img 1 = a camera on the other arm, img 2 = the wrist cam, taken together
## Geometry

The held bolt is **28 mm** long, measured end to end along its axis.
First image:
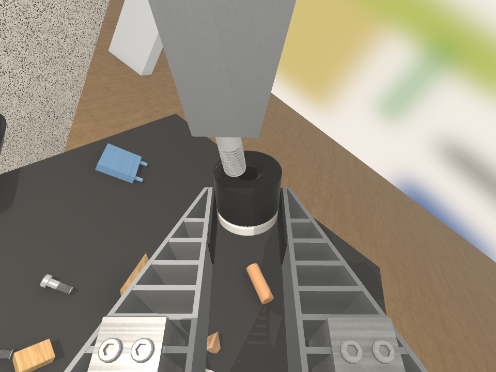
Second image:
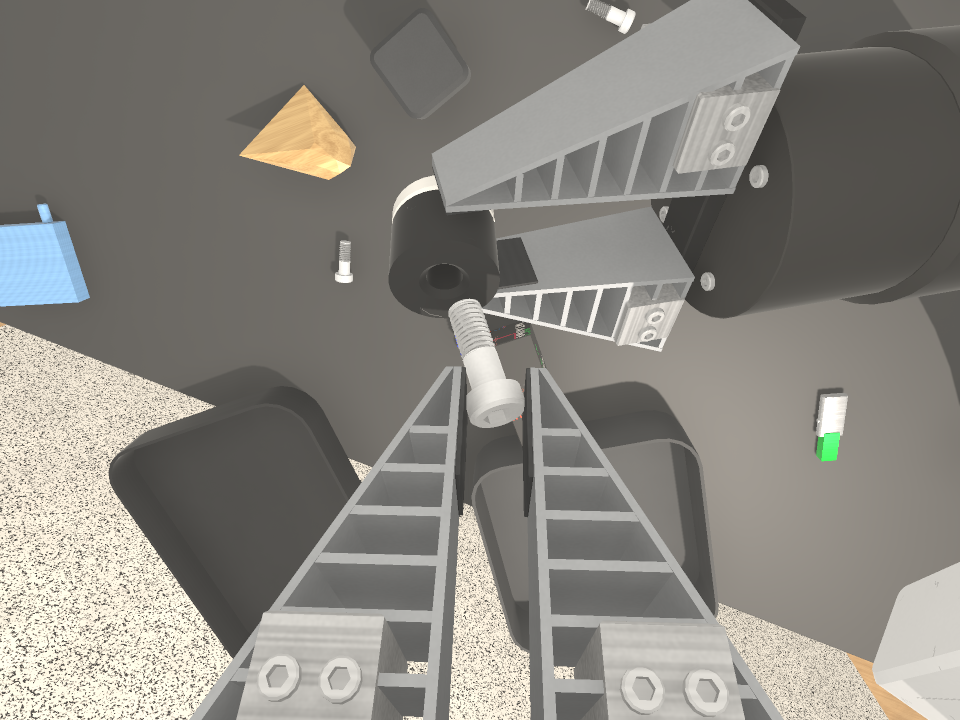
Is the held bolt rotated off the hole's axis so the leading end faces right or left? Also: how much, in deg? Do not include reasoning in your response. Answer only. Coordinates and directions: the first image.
Right, 6°

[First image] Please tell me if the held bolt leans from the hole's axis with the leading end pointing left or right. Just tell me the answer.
Right

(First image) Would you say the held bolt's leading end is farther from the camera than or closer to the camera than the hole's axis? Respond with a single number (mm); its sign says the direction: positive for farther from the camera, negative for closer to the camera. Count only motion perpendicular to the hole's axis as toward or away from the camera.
-4.3

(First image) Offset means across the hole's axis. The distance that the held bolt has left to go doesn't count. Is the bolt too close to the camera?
Yes.

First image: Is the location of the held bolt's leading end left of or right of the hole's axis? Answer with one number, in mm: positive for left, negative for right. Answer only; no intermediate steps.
4.5

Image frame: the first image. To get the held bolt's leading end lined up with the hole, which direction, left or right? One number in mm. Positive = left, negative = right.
-4.5

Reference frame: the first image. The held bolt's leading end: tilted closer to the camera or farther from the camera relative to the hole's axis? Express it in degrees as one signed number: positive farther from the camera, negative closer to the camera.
13

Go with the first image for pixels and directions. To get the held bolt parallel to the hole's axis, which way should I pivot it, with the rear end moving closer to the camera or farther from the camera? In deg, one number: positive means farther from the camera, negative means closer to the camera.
13

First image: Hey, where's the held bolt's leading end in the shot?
[235, 168]

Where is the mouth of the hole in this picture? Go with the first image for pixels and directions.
[247, 170]

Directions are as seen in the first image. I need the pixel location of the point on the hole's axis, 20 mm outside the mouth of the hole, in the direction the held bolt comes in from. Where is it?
[247, 122]

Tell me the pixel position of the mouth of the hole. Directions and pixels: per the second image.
[444, 282]

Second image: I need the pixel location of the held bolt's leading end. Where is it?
[464, 308]

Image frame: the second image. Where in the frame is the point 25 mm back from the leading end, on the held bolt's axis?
[494, 402]

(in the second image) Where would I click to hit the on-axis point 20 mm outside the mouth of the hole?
[445, 351]

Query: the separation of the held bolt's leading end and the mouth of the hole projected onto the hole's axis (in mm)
4.3 mm

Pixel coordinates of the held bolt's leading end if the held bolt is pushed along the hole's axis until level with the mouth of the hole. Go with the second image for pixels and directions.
[463, 294]

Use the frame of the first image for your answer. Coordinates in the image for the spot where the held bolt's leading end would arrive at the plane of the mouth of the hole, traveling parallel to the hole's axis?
[235, 177]
